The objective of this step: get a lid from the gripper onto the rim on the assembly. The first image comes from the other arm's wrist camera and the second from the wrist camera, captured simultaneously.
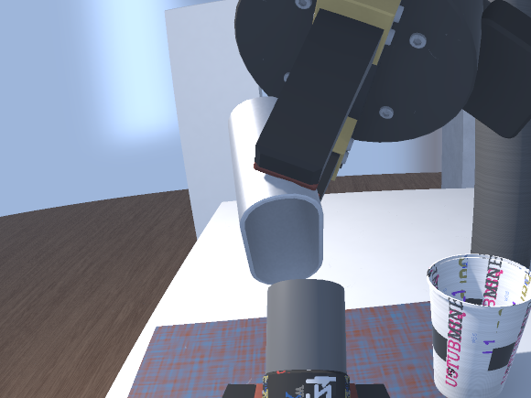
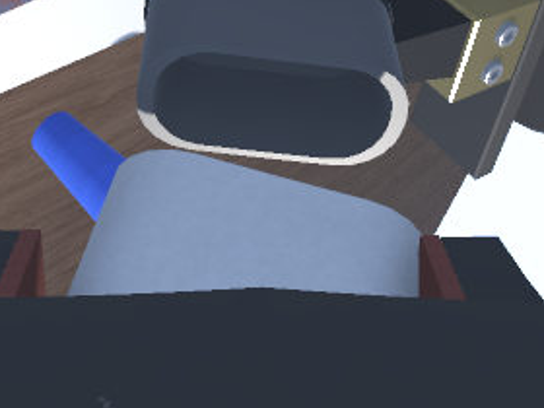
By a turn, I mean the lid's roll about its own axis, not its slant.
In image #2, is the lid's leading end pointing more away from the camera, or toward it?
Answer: Away

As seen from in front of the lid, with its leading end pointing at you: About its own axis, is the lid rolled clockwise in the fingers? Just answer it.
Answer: No
